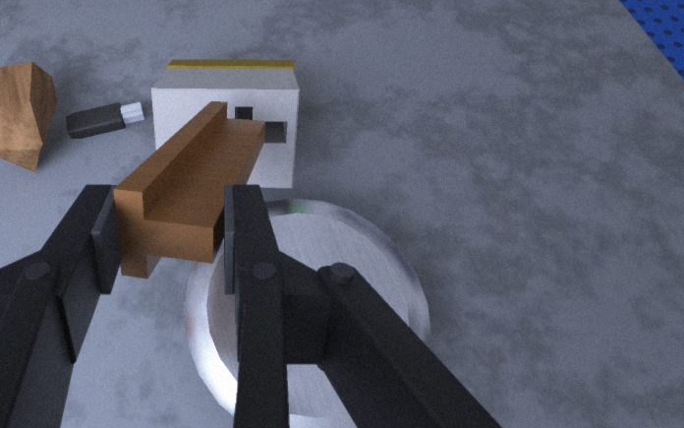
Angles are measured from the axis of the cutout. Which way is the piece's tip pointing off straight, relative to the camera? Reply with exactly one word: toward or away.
away
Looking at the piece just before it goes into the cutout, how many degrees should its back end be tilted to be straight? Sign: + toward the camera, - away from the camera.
-3.2°
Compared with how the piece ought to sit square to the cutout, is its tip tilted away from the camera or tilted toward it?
Away from the camera
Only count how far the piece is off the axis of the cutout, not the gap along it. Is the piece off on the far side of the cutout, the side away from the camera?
No
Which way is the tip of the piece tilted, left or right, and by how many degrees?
Right, 8.1 degrees
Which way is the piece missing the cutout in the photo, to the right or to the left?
It's missing it to the left.
